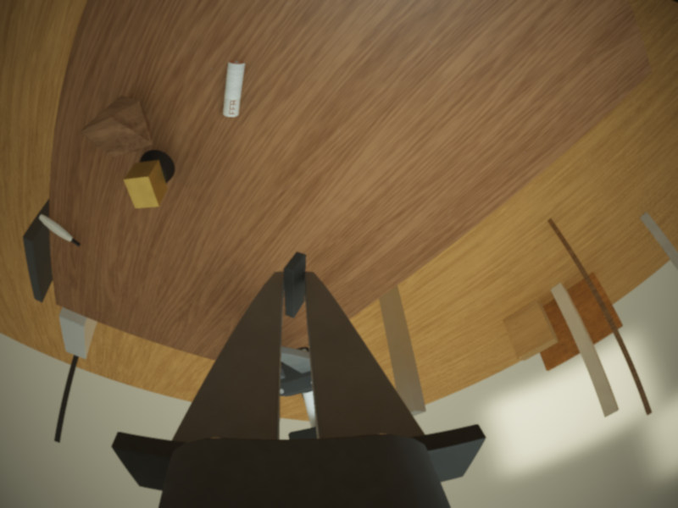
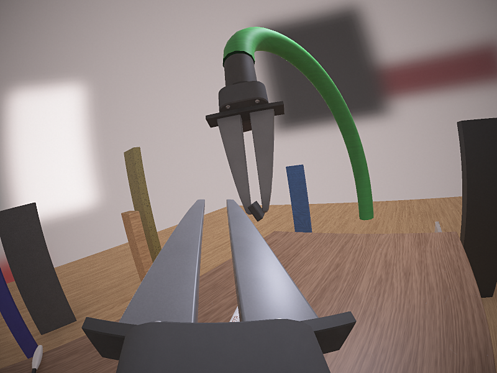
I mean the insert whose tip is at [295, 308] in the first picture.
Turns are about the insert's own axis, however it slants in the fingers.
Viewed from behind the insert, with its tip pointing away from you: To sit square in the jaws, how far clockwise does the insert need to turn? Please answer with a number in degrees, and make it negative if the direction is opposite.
-27

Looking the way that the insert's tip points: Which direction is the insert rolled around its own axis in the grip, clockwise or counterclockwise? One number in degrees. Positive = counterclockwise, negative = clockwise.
-27

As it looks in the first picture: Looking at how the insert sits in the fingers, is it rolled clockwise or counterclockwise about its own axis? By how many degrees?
27 degrees clockwise
